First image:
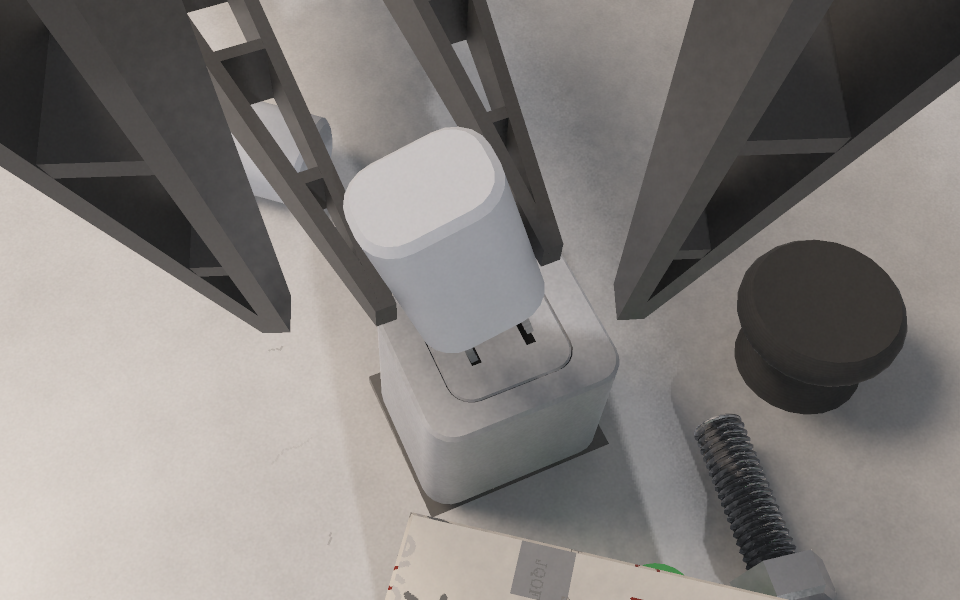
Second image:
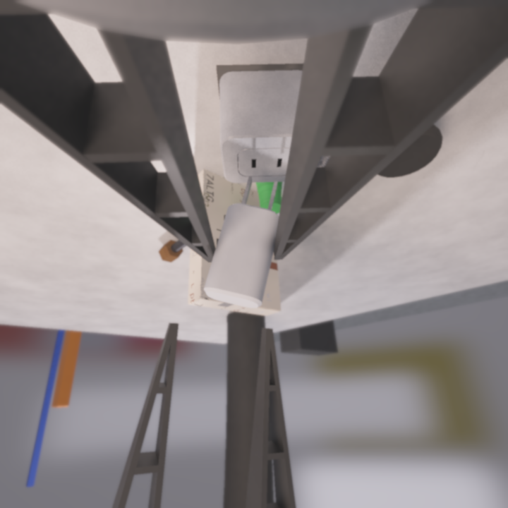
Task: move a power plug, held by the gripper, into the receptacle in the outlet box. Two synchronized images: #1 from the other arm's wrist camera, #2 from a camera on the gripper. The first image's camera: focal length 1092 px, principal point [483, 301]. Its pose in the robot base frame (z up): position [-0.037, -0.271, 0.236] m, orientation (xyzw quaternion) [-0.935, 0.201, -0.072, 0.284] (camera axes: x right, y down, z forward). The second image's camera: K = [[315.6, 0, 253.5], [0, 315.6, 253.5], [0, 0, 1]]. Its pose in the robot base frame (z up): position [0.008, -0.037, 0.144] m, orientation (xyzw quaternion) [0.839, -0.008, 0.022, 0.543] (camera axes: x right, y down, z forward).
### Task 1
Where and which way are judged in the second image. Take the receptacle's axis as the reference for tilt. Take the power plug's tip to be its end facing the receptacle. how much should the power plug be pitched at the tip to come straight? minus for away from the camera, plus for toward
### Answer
+3°
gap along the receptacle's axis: 8.9 mm
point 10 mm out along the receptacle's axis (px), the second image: [267, 180]
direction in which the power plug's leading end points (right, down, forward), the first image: [0.20, 0.40, 0.89]
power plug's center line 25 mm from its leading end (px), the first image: [470, 284]
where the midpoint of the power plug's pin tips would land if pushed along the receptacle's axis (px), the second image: [262, 166]
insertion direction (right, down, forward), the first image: [-0.05, 0.50, 0.87]
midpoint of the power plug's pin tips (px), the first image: [496, 335]
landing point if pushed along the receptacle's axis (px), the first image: [494, 355]

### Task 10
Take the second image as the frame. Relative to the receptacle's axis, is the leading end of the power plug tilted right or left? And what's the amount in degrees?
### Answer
16 deg right

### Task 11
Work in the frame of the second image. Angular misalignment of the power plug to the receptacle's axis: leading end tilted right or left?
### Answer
right
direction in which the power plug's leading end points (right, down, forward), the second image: [0.23, -0.91, 0.35]
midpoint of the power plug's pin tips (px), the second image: [263, 182]
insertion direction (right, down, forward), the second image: [-0.04, -0.94, 0.33]

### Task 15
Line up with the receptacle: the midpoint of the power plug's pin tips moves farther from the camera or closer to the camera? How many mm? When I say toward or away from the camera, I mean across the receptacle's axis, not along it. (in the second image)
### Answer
2.7 mm closer
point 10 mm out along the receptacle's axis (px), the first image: [500, 317]
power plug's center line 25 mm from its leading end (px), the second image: [251, 226]

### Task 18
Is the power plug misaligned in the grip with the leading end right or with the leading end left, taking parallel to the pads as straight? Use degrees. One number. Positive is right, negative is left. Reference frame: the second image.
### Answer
16
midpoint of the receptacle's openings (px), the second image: [266, 163]
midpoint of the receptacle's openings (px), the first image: [497, 340]
